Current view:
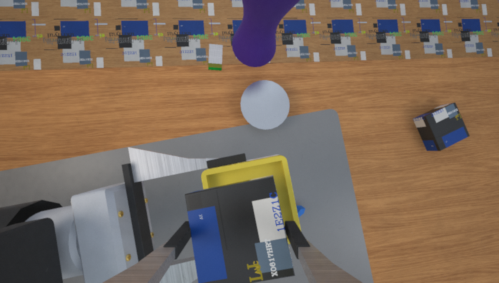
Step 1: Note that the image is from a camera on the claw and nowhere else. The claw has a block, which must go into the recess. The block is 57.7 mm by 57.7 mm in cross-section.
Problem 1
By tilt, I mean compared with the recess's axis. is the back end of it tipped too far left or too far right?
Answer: left
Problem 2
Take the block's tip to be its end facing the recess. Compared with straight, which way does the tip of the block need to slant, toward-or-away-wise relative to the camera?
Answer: Toward the camera
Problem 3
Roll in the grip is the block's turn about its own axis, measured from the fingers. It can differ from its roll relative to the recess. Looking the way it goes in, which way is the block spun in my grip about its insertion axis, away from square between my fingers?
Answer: Counterclockwise
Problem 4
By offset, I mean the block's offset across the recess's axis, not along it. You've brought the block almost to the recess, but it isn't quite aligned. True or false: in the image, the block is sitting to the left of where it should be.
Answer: True
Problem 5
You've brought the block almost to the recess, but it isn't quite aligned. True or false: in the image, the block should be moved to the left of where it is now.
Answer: False
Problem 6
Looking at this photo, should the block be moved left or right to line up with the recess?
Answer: It should be moved right.
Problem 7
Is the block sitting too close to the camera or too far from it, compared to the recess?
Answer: Too far
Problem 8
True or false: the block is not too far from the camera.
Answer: False
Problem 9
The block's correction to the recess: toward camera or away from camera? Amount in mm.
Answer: Toward camera, 5.0 mm.
